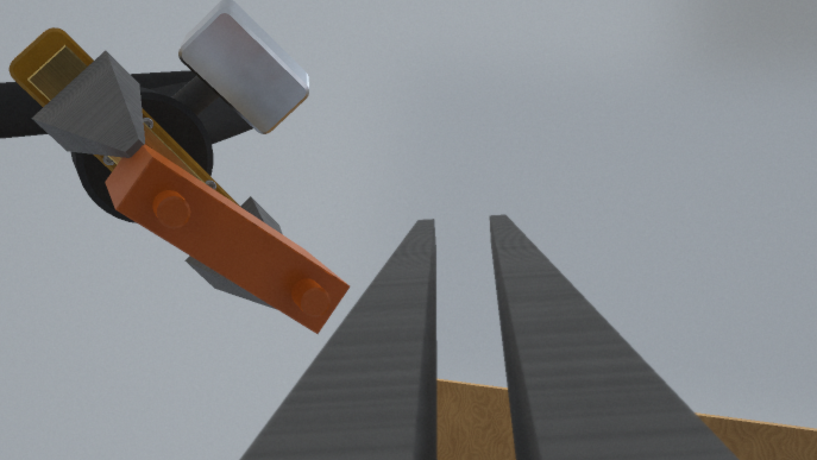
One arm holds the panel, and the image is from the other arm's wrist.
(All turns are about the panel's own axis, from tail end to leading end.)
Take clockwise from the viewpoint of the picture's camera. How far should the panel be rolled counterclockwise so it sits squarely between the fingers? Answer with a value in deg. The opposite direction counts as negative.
-11.3
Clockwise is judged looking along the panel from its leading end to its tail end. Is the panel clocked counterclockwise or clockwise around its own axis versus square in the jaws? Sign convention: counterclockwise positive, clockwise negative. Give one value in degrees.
11.3
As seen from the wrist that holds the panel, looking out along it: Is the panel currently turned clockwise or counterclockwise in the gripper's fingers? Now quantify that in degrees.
Clockwise, 11.3°
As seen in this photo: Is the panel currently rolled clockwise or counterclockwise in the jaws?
Counterclockwise
